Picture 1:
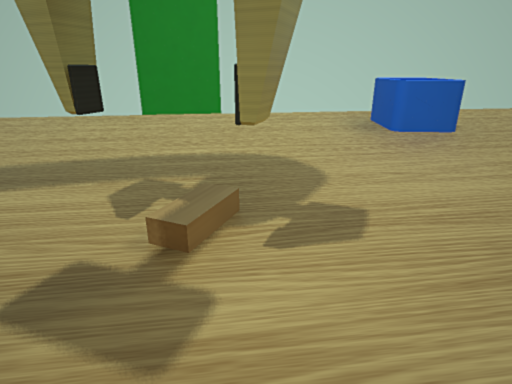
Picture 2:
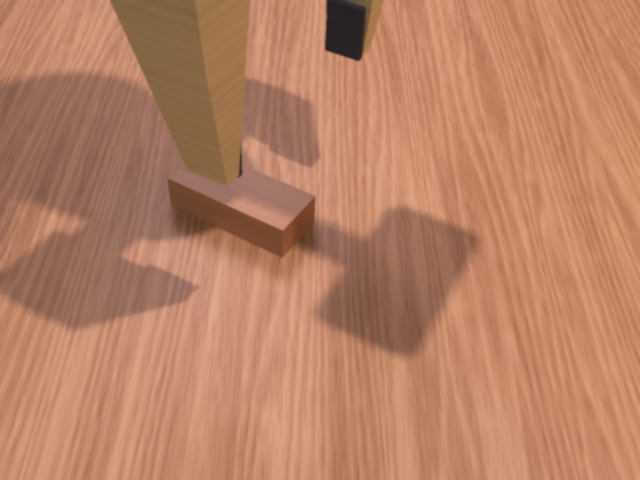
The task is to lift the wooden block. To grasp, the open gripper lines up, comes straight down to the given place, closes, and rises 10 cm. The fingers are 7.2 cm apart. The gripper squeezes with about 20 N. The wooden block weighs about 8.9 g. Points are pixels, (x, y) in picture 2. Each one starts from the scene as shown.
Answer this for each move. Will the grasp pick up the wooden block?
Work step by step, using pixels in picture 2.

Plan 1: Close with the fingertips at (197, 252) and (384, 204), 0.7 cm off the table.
Way in: clear.
The fingers overlap it by 0.7 cm from their tips.
They meet a corner or a slope.
That's too steep for friction to hold.
Answer: No.

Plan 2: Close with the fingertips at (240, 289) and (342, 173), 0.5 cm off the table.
Way in: clear.
The fingers overlap it by 0.9 cm from their tips.
Width at the pads: 2.1 cm
Once gripped, the pads press on it head-on.
Weight: about 8.9 g
Center of mass: (241, 200), 2.2 cm horizontally from the middle of where it's gripped
The pads can hold that.
Answer: Yes.

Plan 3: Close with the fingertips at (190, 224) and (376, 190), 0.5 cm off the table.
Way in: clear.
The fingers overlap it by 0.8 cm from their tips.
Width at the pads: 3.2 cm
Once gripped, the pads press on it head-on.
Weight: about 8.9 g
Center of mass: (241, 200), 0.8 cm horizontally from the middle of where it's gripped
The pads can hold that.
Answer: Yes.

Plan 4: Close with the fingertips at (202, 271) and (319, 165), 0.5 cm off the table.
Way in: clear.
The fingers overlap it by 0.9 cm from their tips.
Width at the pads: 2.2 cm
Once gripped, the pads press on it head-on.
Weight: about 8.9 g
Center of mass: (241, 200), 1.0 cm horizontally from the middle of where it's gripped
The pads can hold that.
Answer: Yes.

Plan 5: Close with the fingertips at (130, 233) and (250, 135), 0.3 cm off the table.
Way in: clear.
The fingers overlap it by 1.0 cm from their tips.
Width at the pads: 2.1 cm
Once gripped, the pads press on it head-on.
Weight: about 8.9 g
Center of mass: (241, 200), 2.3 cm horizontally from the middle of where it's gripped
The pads can hold that.
Answer: Yes.

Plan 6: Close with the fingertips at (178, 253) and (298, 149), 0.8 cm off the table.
Way in: clear.
The fingers overlap it by 0.6 cm from their tips.
Width at the pads: 2.1 cm
Once gripped, the pads press on it head-on.
Weight: about 8.9 g
Center of mass: (241, 200), 0.1 cm horizontally from the middle of where it's gripped
The pads can hold that.
Answer: Yes.

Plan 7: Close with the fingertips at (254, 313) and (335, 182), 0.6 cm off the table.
Way in: clear.
The fingers overlap it by 0.7 cm from their tips.
They meet a corner or a slope.
That's too steep for friction to hold.
Answer: No.

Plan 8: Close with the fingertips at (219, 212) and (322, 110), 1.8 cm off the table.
Way in: clear.
Between the pads: nothing. They close 0.4 cm short of it.
Answer: No.
